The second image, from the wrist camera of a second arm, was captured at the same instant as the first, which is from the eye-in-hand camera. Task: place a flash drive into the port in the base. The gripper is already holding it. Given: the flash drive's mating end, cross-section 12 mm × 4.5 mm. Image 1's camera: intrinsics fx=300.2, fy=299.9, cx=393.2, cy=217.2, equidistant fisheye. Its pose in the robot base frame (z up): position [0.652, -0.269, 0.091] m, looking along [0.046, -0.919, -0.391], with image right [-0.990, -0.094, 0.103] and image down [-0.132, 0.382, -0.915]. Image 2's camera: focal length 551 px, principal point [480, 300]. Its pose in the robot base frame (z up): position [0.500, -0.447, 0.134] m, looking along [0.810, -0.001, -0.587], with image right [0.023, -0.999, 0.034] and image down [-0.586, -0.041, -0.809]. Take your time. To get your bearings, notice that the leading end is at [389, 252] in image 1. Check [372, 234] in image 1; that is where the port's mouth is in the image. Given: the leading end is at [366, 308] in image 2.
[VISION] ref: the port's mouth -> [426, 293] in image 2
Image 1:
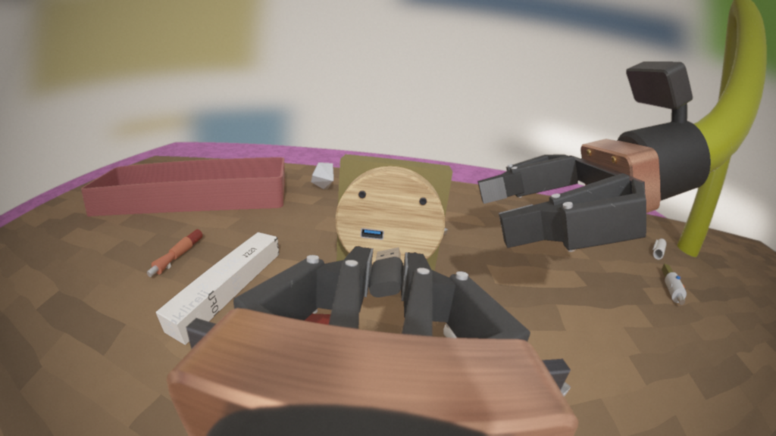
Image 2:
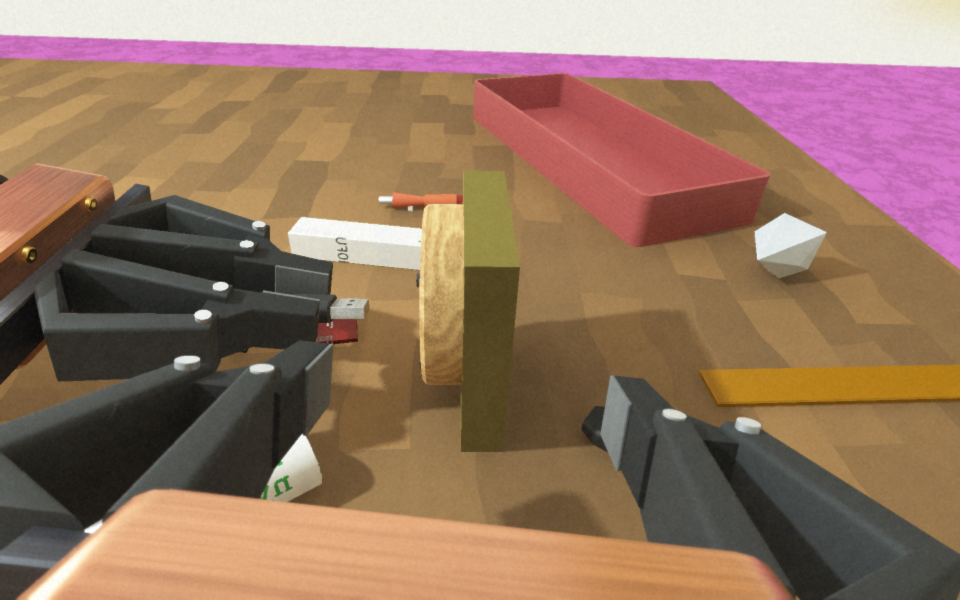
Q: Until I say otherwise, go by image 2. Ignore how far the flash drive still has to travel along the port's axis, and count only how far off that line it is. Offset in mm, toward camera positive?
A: 9 mm

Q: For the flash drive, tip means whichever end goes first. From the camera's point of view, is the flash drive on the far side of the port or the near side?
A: The near side

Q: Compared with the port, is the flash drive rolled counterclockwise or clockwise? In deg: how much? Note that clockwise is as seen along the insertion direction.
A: counterclockwise, 21 deg

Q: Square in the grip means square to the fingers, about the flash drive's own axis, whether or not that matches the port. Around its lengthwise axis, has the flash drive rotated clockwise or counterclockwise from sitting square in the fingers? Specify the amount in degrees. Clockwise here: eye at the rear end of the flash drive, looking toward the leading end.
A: counterclockwise, 21 deg

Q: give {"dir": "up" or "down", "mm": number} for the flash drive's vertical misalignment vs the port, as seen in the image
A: {"dir": "down", "mm": 6}

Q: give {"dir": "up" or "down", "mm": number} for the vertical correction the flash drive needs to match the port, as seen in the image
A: {"dir": "up", "mm": 6}
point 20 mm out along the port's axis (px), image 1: [368, 250]
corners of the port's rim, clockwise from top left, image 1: [361, 228], [383, 231], [382, 239], [361, 236]
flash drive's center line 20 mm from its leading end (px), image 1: [386, 273]
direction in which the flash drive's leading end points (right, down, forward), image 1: [0.04, -0.39, 0.92]
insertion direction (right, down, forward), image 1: [0.04, -0.39, 0.92]
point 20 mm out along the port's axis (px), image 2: [374, 292]
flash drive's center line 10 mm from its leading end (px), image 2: [339, 308]
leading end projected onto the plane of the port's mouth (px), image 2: [425, 309]
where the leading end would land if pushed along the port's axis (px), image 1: [390, 235]
